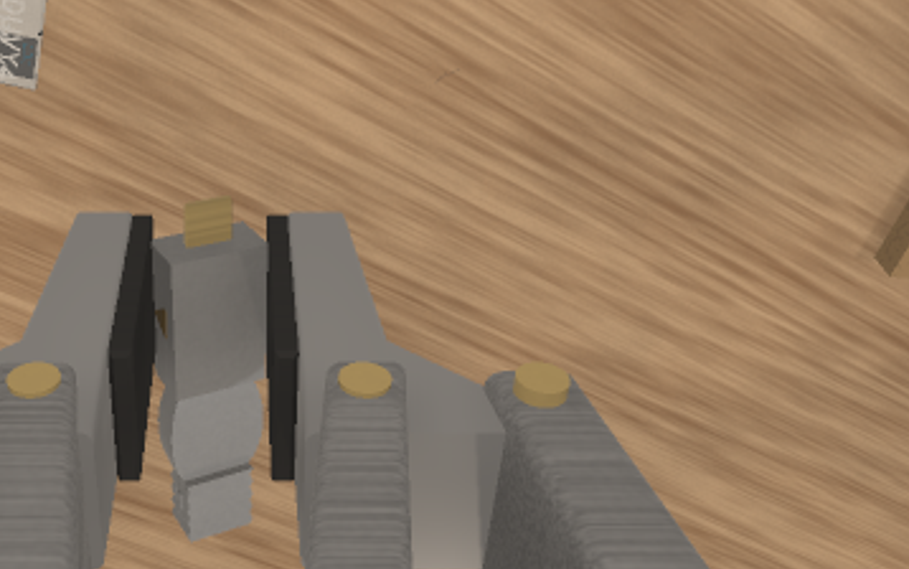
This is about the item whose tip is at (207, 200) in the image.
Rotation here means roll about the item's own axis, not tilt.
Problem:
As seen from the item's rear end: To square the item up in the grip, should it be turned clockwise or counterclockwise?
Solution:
counterclockwise
